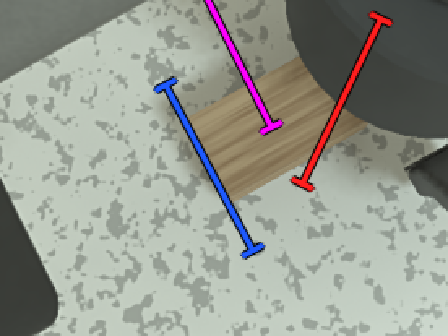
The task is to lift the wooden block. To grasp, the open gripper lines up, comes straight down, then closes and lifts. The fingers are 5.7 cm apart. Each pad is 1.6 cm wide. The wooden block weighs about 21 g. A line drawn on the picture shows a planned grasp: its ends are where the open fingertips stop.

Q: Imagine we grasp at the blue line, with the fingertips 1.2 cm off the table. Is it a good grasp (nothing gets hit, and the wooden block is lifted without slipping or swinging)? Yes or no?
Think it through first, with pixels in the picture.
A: Open fingertips: (165, 85) and (252, 250)
Way in: clear.
The fingers overlap it by 1.5 cm from their tips.
Width at the pads: 2.5 cm
Once gripped, the pads press on it head-on.
Weight: about 21 g
Center of mass: (277, 125), 2.2 cm horizontally from the middle of where it's gripped
The pads can hold that.
Answer: Yes
